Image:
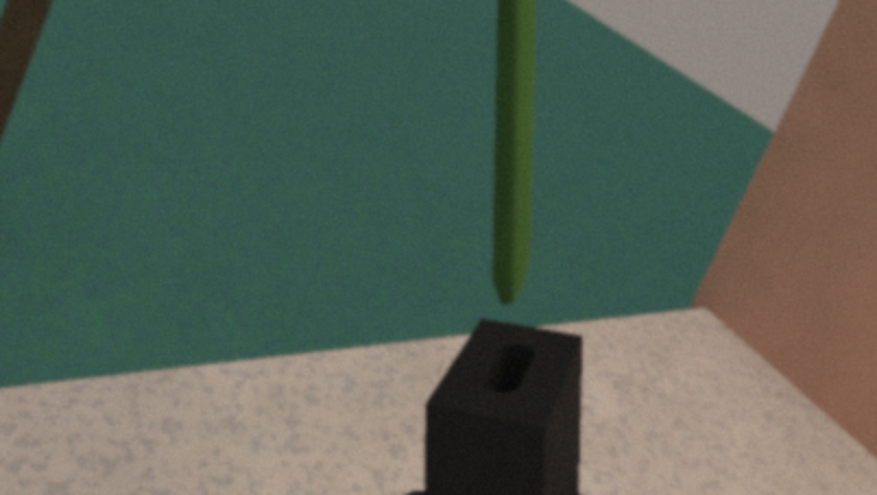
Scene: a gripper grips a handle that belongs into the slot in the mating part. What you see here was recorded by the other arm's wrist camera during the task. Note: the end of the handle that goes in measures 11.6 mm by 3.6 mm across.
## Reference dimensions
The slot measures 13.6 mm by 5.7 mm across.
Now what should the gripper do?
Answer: It's lined up and straight, so slide it straight in.
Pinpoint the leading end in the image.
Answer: (511, 293)
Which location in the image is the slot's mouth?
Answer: (509, 367)
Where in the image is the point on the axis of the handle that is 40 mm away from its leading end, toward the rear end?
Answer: (516, 36)
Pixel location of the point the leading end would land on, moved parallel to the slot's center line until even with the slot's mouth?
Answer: (509, 367)
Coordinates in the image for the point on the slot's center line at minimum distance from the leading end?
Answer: (511, 293)
